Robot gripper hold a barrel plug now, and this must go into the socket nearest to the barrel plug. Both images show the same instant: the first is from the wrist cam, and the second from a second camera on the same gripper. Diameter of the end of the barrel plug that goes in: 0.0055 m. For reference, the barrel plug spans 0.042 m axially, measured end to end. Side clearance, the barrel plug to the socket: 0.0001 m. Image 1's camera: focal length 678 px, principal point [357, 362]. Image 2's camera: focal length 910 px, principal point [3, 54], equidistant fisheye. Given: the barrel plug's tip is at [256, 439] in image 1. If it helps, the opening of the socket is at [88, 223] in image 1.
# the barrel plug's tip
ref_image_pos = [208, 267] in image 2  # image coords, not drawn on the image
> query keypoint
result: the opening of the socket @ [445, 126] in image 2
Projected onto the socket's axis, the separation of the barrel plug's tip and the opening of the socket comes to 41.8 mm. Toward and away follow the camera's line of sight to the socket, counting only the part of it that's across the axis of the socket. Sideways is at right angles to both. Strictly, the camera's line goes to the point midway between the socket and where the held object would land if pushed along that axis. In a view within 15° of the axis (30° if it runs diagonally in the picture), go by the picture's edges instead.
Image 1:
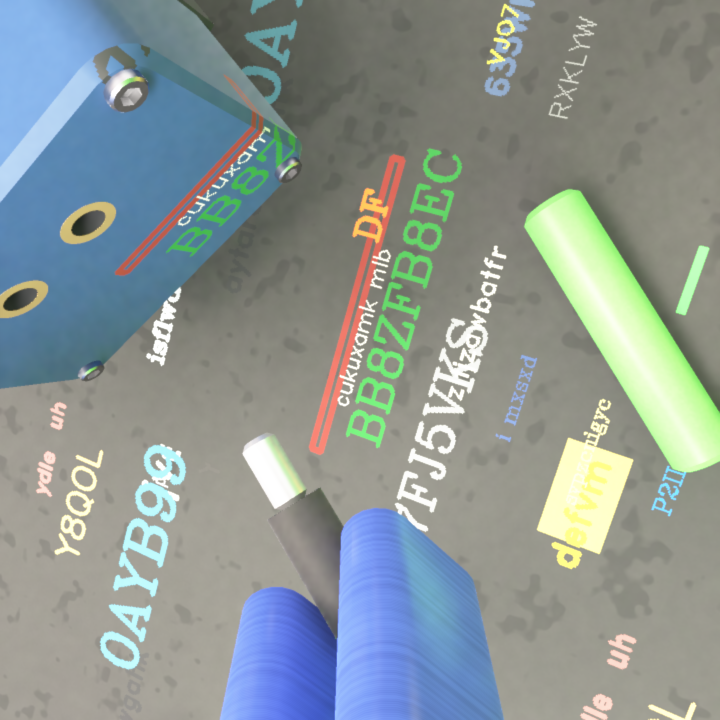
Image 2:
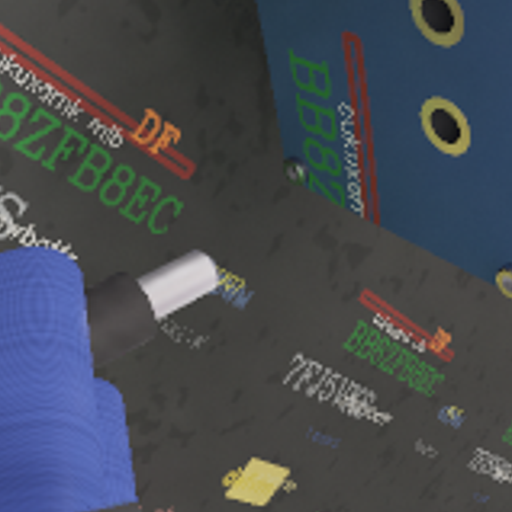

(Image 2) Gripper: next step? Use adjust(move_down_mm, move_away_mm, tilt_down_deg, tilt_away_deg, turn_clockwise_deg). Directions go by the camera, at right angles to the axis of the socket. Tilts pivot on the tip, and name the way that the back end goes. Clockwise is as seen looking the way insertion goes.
adjust(3.2, -1.9, 5, 5, 0)

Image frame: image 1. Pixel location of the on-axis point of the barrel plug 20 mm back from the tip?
[325, 557]

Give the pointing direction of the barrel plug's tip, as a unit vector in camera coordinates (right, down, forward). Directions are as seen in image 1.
[-0.52, -0.84, 0.12]

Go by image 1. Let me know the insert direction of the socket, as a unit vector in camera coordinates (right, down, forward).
[-0.61, -0.78, 0.15]

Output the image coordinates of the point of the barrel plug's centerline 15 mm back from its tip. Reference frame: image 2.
[107, 319]

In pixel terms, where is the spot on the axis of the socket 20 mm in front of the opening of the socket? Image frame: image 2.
[352, 196]

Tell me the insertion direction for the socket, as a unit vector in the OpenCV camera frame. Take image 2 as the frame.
[0.85, -0.42, 0.31]

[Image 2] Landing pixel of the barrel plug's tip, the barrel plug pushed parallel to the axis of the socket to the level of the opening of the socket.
[426, 113]

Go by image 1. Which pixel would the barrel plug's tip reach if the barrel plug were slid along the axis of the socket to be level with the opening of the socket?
[100, 229]
